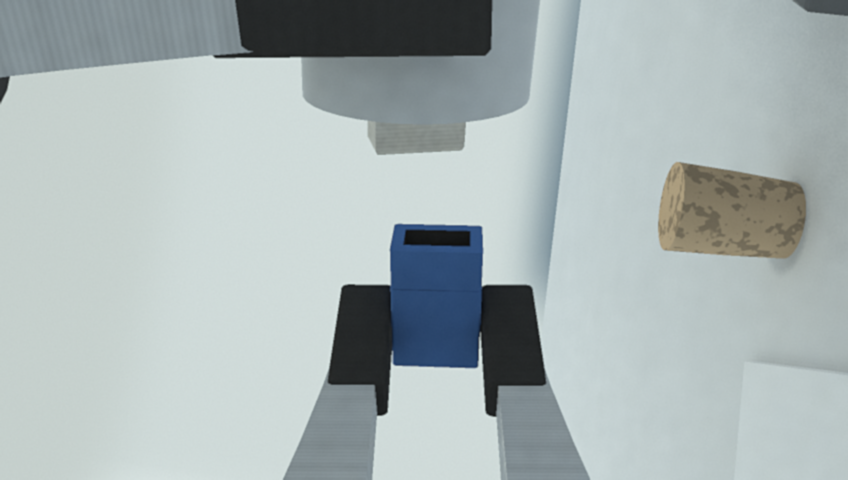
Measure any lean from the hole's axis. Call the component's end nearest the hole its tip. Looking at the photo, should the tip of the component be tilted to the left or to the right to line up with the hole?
To the right.
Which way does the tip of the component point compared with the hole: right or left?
Left
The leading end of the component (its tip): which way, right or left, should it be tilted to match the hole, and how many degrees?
Right, 2°
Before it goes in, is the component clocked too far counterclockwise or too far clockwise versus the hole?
counterclockwise
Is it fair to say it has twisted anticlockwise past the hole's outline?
Yes
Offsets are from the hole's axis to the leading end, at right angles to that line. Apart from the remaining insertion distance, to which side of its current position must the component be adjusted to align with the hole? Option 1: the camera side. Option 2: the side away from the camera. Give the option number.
2
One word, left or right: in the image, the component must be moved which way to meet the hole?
right
